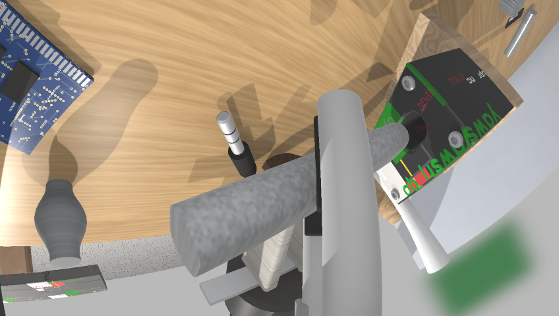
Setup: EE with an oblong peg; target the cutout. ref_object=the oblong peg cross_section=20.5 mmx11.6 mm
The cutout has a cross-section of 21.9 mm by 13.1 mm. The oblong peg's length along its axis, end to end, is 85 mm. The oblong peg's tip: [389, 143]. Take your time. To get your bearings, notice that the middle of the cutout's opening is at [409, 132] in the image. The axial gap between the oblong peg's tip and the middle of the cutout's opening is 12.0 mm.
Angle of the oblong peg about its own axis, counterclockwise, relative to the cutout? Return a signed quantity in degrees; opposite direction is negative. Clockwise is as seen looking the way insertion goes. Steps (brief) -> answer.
Across its tip, its midline runs from [379, 133] to [398, 154]
Matched to the cutout, that would run from [379, 133] to [398, 154]
So it's rolled about 0°
Answer: 0

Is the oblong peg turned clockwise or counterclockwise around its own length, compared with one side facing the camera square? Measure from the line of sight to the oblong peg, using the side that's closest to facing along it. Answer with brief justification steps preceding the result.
Across its tip, its midline runs from [379, 133] to [398, 154]
Square to the camera, that would run from [382, 131] to [395, 156]
So it's rolled about 16° counterclockwise
Answer: counterclockwise

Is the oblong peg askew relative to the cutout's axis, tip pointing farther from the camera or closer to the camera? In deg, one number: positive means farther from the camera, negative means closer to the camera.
28

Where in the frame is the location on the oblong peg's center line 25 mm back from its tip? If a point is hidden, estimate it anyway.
[359, 159]

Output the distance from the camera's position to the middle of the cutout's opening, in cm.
11.1 cm

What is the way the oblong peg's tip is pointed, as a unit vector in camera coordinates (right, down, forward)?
[0.74, -0.26, 0.62]

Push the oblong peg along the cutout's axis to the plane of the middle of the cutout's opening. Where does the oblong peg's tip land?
[408, 133]
